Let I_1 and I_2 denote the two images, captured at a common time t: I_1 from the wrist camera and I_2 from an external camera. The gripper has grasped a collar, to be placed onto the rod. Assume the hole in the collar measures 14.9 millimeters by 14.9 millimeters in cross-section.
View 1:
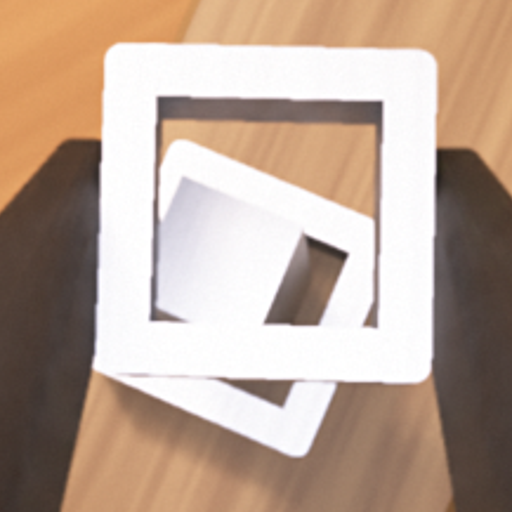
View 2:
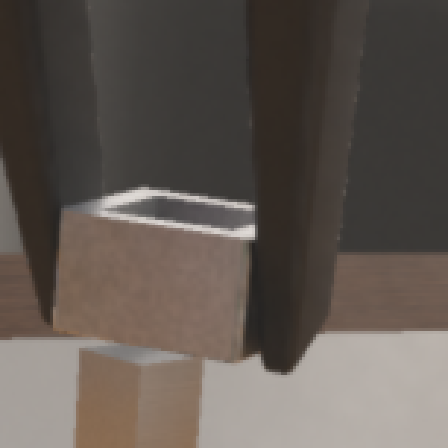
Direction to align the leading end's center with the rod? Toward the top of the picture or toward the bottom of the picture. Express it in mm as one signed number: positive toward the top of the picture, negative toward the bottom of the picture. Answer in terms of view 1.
-2.0

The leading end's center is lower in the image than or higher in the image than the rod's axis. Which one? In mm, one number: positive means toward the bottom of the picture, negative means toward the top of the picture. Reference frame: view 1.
-2.0

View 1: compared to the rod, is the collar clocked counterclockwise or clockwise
counterclockwise

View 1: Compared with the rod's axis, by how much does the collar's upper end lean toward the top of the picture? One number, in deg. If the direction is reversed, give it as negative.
-1

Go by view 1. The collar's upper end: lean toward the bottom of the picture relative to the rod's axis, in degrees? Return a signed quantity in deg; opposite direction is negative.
1

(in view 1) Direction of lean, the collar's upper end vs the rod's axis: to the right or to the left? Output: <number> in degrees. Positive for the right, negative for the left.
2
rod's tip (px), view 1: (215, 259)
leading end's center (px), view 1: (266, 228)
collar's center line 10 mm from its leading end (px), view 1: (266, 214)
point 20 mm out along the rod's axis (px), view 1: (198, 232)
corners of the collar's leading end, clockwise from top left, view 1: (118, 73), (422, 80), (416, 385), (109, 376)
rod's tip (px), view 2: (141, 352)
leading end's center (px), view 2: (182, 330)
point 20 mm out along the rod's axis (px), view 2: (154, 163)
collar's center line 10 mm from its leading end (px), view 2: (191, 237)
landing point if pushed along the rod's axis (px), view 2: (180, 353)
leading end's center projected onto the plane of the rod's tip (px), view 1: (267, 231)

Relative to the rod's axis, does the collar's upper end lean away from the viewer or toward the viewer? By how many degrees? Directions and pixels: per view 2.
1 degree toward

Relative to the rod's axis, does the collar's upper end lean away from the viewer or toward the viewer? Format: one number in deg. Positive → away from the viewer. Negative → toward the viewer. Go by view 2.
-1
